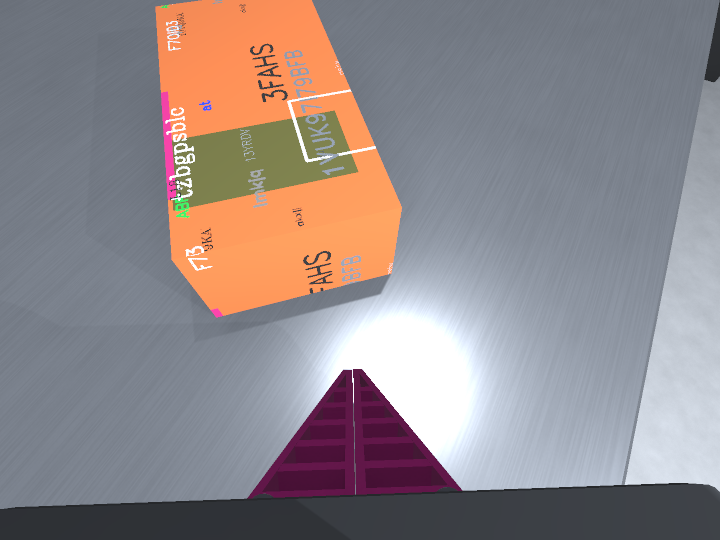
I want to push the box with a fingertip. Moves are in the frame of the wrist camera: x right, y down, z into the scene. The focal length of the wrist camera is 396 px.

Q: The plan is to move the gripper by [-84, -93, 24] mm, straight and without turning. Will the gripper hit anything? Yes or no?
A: Yes

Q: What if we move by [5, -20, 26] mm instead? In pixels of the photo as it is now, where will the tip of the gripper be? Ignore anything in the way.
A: [367, 321]
